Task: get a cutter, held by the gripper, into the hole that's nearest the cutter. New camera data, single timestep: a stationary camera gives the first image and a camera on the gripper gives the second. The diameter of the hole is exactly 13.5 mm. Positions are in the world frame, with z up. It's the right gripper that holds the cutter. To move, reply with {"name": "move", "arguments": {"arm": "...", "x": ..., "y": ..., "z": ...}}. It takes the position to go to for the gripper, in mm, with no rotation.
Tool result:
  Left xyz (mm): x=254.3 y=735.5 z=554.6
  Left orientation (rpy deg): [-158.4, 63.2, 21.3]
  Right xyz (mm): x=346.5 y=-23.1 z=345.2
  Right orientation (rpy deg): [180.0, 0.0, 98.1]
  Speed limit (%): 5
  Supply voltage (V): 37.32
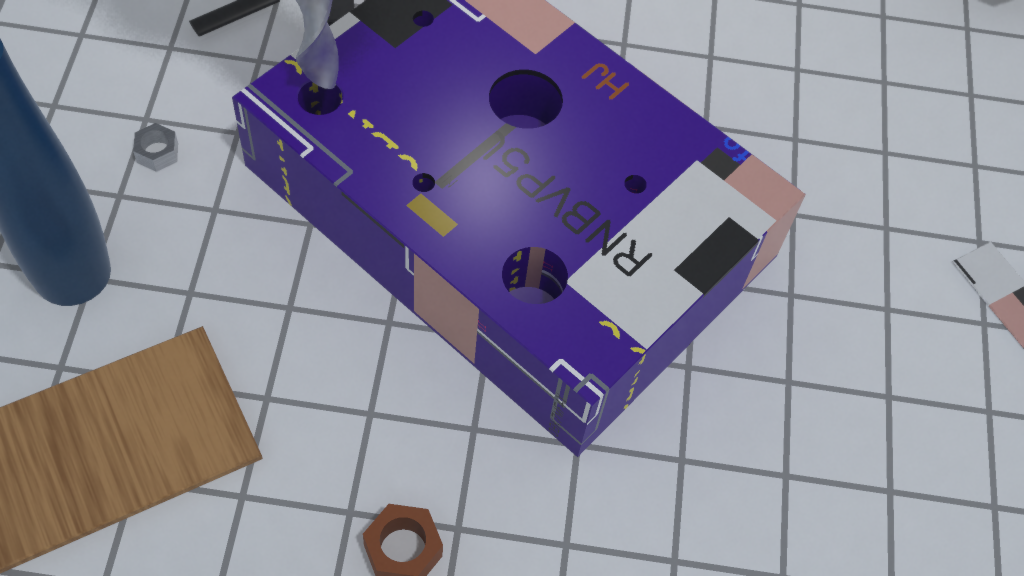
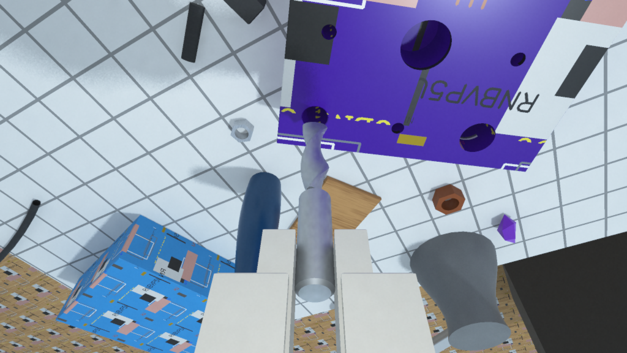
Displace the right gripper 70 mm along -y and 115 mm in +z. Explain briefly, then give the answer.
Now at x=346.5 y=-23.1 z=345.2
Move by x=0.0 y=-70.0 z=115.0
x: 346.5 + 0.0 = 346.5
y: -23.1 - 70.0 = -93.1
z: 345.2 + 115.0 = 460.2
Final answer: {"name": "move", "arguments": {"arm": "right", "x": 346.5, "y": -93.1, "z": 460.2}}
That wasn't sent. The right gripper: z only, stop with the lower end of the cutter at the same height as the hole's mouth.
{"name": "move", "arguments": {"arm": "right", "x": 346.5, "y": -23.1, "z": 336.3}}
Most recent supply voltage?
37.32 V
